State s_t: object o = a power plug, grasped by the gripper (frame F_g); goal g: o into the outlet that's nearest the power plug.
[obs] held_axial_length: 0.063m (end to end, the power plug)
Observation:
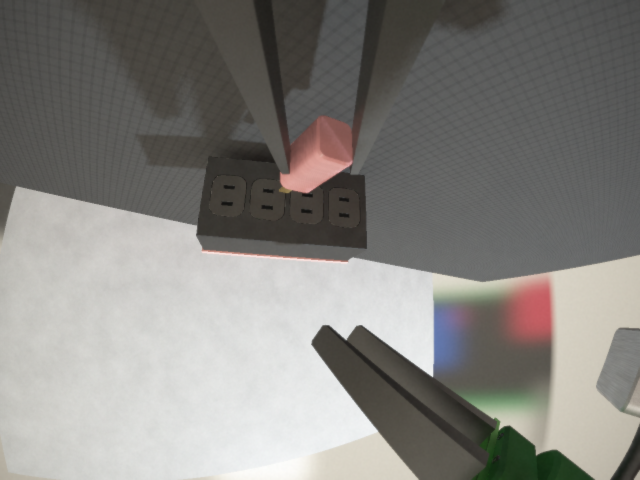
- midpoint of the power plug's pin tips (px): (283, 182)
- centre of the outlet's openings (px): (267, 198)
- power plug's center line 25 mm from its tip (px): (301, 167)
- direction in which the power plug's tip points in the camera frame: [-0.50, 0.19, 0.84]
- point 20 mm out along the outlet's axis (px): (270, 187)
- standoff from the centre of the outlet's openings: 23.6 mm
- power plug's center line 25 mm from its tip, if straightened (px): (290, 164)
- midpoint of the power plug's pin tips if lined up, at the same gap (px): (271, 185)
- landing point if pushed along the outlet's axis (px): (279, 196)
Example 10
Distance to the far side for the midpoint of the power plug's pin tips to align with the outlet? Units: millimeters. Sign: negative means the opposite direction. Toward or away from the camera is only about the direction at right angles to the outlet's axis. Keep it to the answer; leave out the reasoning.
-4.5
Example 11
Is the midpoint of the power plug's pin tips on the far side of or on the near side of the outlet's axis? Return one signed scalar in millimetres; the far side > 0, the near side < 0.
+4.5
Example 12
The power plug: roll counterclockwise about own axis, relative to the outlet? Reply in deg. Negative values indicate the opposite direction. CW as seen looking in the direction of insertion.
+1
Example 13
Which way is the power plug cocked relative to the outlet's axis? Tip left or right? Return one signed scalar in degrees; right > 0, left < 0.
-16
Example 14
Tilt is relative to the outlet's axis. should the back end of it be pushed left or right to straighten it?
left
